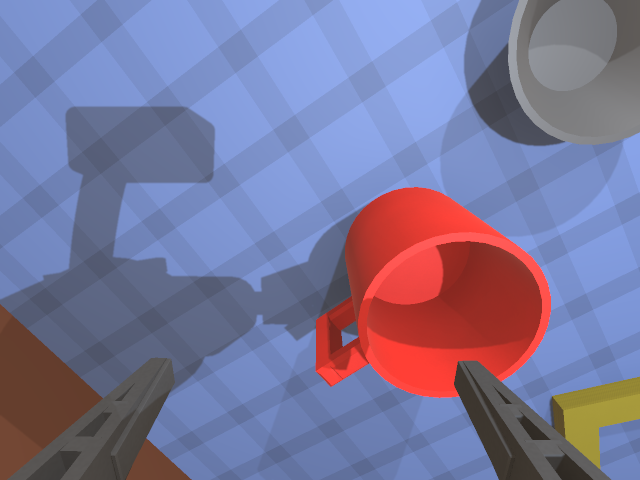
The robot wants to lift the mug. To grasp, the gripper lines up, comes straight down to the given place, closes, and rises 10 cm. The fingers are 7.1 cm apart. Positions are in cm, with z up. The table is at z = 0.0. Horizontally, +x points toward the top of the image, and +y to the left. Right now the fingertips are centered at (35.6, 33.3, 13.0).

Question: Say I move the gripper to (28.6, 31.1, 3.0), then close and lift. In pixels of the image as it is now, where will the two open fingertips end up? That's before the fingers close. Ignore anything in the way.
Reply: (292, 350) and (416, 351)

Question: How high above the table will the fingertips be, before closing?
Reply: 3.0 cm

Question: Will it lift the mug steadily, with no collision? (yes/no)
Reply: no

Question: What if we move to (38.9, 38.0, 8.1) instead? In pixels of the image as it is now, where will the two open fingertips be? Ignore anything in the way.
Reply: (74, 194) and (281, 197)

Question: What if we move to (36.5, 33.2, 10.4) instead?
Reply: (201, 290) and (431, 292)

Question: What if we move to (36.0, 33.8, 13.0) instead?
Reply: (151, 356) and (438, 358)

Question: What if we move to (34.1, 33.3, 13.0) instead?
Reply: (181, 414) and (448, 416)

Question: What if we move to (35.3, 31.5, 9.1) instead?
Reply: (265, 301) and (466, 303)
